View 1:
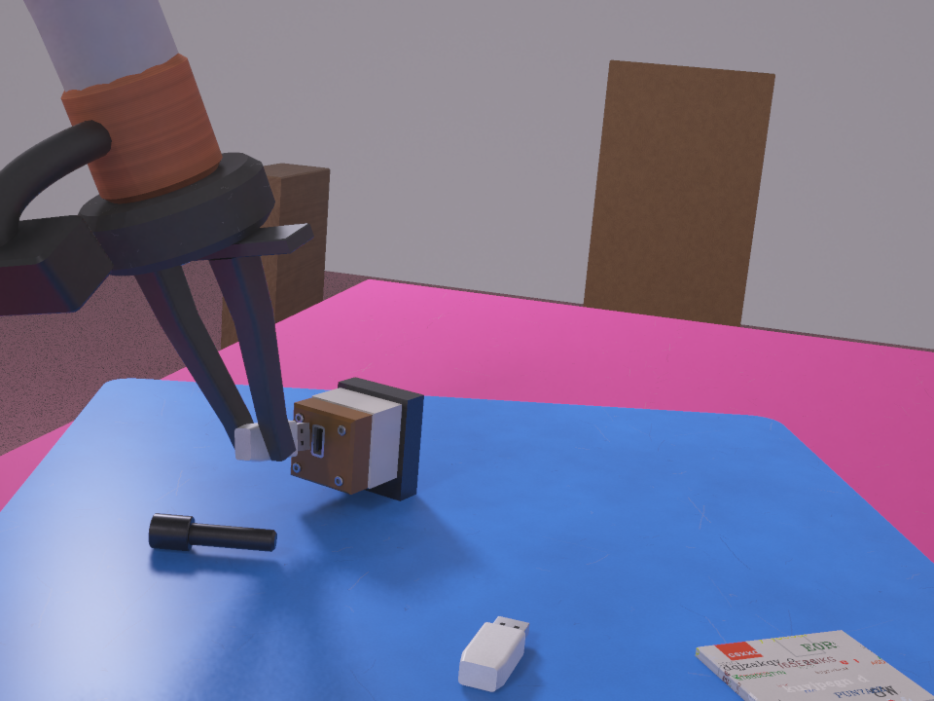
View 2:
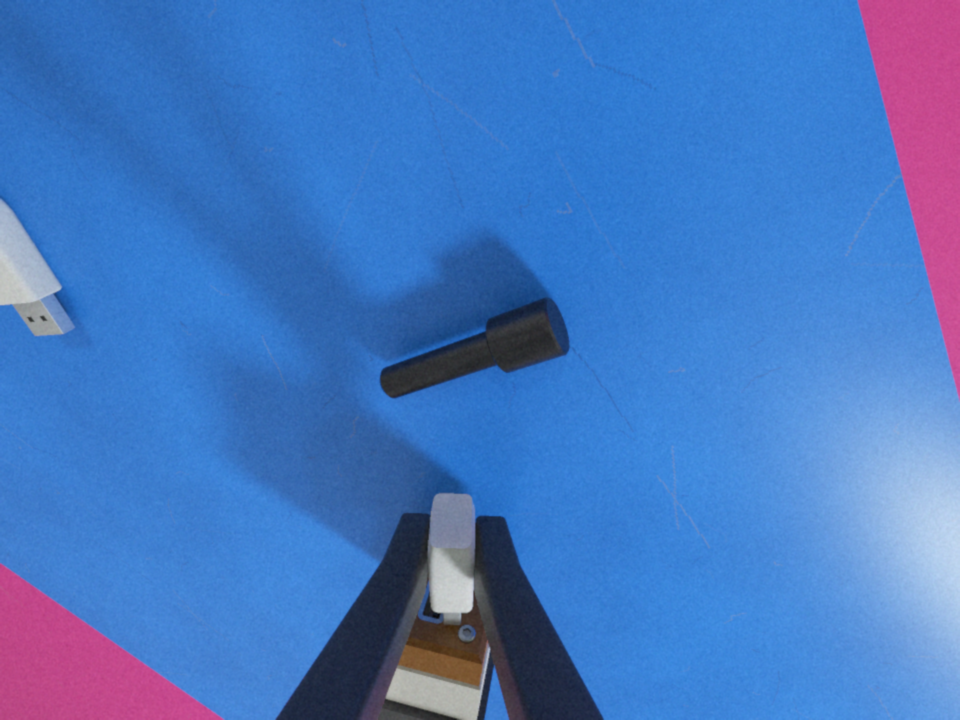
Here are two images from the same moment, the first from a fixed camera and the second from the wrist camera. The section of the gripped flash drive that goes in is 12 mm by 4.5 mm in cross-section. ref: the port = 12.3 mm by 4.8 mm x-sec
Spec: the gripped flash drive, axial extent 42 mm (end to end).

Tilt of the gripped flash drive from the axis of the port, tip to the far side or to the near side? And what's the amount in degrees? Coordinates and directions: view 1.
far side, 4°

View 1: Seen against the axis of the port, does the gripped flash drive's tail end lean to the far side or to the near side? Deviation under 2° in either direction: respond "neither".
near side

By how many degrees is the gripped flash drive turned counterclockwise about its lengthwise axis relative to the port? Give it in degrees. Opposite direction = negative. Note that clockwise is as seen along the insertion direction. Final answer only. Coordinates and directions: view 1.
12

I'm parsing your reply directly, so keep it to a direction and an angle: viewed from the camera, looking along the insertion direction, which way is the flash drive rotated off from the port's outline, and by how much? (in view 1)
counterclockwise 12°

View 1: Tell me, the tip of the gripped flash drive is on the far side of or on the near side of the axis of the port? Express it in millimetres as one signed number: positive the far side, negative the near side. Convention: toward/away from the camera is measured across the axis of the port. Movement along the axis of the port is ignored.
4

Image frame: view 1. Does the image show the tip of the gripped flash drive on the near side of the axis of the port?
no

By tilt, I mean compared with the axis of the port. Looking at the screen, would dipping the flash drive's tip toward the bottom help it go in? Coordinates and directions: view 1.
No

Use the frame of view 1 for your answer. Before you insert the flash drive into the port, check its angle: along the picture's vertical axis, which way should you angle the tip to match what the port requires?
Up

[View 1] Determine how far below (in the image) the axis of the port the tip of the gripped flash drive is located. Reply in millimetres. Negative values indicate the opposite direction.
-4

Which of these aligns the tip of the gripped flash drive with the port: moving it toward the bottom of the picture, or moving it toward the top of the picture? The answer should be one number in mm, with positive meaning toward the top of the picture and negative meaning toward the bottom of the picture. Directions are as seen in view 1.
-4

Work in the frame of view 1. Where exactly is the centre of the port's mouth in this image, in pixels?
x=318, y=441

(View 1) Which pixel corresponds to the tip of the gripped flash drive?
x=306, y=435

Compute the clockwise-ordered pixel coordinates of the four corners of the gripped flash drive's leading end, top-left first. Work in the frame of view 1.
x=301, y=422, x=309, y=422, x=310, y=449, x=302, y=449

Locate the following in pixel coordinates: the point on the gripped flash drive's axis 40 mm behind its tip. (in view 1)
x=245, y=444

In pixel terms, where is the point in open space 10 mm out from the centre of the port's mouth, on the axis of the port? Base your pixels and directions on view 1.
x=303, y=446

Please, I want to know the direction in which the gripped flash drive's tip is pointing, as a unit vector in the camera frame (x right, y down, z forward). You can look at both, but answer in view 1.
[0.51, -0.03, 0.86]

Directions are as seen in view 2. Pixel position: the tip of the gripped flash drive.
x=453, y=601

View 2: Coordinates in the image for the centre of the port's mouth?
x=436, y=596

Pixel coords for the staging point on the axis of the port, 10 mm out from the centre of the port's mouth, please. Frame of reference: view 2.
x=437, y=575

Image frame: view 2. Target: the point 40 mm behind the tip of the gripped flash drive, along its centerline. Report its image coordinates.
x=451, y=523

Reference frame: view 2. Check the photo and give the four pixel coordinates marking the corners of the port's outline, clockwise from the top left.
x=434, y=574, x=450, y=578, x=439, y=619, x=421, y=615

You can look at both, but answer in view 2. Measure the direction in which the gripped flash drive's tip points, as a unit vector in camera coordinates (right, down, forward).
[-0.03, 0.75, 0.66]

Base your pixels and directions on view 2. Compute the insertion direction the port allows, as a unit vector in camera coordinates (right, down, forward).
[-0.07, 0.83, 0.55]

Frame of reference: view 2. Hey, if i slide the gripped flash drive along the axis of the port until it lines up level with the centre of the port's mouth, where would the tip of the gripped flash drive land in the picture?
x=452, y=606

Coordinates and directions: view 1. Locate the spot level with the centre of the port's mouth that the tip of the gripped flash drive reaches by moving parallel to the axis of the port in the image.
x=309, y=434

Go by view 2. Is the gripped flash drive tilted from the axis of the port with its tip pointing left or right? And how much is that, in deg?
right, 2°

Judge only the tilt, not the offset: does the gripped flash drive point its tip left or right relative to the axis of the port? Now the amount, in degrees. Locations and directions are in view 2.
right, 2°

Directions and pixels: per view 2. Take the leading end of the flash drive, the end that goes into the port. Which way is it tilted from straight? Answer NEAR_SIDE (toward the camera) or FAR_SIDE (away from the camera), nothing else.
FAR_SIDE
